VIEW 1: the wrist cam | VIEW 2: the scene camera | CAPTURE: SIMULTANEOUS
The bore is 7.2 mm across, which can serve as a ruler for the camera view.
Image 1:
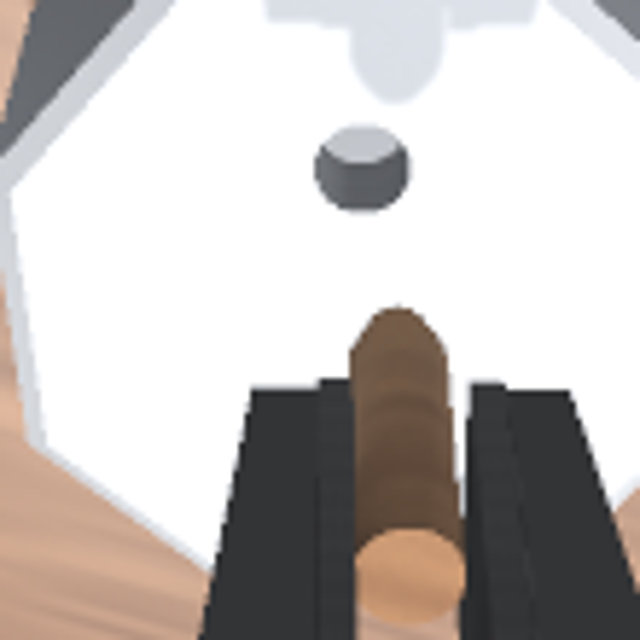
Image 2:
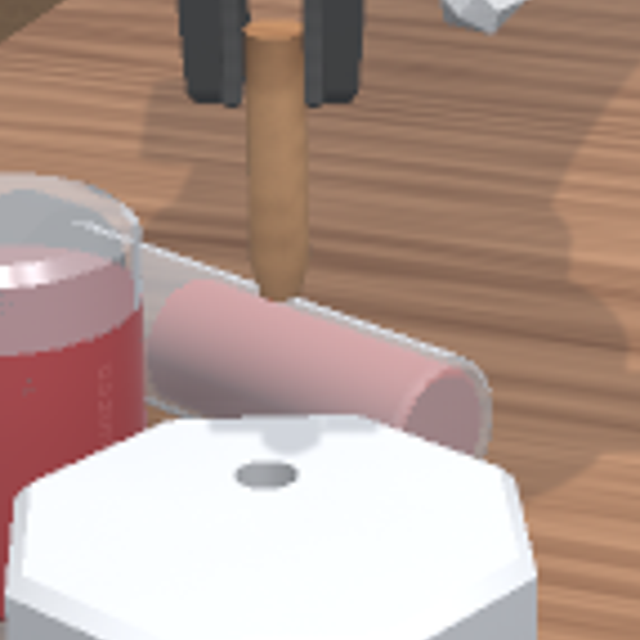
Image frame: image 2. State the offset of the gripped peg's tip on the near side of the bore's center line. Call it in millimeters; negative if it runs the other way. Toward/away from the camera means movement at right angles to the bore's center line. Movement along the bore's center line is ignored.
2
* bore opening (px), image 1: (362, 169)
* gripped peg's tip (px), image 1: (396, 336)
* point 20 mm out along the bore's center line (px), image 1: (365, 290)
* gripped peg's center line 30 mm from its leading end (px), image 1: (408, 577)
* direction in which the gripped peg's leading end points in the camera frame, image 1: [-0.01, -0.54, 0.84]
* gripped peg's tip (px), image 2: (280, 293)
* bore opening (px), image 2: (266, 474)
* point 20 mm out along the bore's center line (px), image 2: (262, 305)
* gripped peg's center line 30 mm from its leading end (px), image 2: (274, 29)
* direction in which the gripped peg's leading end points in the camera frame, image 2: [0.02, 0.98, 0.22]
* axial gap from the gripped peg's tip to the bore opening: 22 mm
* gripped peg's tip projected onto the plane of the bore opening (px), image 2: (284, 483)
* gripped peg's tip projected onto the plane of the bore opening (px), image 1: (390, 197)
